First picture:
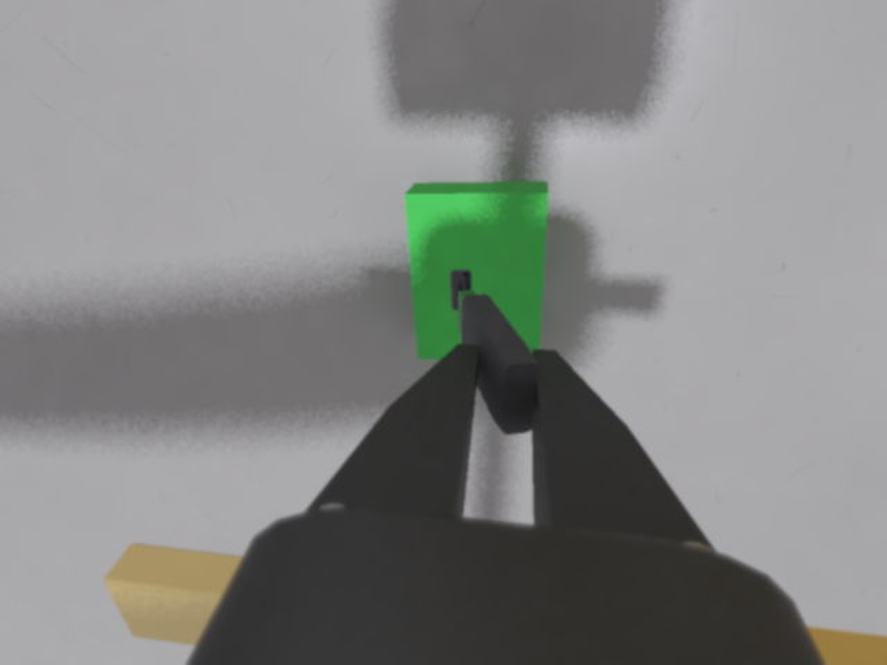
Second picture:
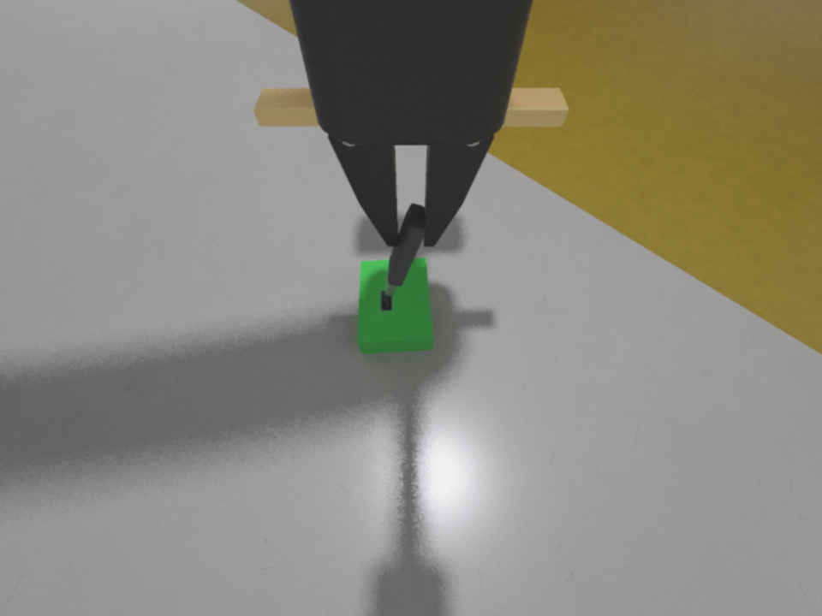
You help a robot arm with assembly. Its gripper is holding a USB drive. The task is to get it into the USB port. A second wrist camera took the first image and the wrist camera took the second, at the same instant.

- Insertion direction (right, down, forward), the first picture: [0.17, -0.48, 0.86]
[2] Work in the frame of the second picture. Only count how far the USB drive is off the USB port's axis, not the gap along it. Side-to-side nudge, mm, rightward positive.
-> -2.9 mm
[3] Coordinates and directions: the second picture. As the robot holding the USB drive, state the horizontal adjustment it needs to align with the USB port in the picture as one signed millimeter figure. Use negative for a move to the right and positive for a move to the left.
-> +2.9 mm
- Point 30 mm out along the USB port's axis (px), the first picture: (446, 337)
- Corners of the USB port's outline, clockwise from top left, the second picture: (381, 291), (390, 291), (390, 309), (381, 310)
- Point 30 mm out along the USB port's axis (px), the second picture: (380, 268)
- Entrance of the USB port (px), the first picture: (461, 290)
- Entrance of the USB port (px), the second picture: (386, 300)
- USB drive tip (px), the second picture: (389, 287)
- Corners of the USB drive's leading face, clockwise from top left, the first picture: (458, 290), (473, 289), (472, 328), (457, 329)
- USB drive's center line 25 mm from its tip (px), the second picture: (402, 255)
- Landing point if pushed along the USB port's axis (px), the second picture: (391, 300)
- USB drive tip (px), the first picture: (465, 309)
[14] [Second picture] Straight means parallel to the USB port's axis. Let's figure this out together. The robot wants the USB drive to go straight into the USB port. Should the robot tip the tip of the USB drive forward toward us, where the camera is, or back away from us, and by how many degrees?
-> Back away from us, 1.9 degrees.
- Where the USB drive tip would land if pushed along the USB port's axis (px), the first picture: (470, 291)
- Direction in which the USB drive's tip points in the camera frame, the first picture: [-0.17, -0.40, 0.90]
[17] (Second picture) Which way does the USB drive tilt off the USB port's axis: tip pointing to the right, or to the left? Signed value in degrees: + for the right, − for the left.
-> -19.9
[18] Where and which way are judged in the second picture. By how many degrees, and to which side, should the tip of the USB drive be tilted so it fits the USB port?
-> 19.9° to the right
